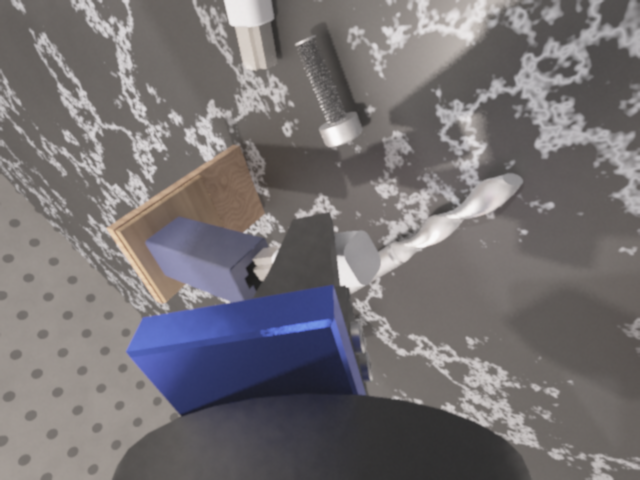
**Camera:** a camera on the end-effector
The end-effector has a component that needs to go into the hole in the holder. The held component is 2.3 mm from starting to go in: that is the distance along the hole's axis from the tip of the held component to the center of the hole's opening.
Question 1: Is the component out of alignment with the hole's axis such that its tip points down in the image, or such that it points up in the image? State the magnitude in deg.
11 degrees down
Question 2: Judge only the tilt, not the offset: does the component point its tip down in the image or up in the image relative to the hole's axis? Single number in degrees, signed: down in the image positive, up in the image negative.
11
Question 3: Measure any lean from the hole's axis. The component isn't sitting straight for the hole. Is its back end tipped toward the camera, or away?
Toward
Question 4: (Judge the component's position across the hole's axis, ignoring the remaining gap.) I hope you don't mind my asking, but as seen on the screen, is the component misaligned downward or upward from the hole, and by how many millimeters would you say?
Upward, 3.9 mm
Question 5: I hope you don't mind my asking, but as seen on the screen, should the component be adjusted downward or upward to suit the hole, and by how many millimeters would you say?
Downward, 3.9 mm
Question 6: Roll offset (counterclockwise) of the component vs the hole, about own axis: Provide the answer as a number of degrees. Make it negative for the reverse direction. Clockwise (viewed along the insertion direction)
0
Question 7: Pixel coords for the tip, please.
(266, 265)
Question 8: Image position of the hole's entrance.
(256, 273)
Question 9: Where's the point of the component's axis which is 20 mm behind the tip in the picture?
(299, 263)
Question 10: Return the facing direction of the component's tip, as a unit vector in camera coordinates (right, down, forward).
[-0.66, 0.10, 0.74]
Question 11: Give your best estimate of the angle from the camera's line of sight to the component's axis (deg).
33
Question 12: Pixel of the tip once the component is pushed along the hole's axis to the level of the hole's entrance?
(262, 264)
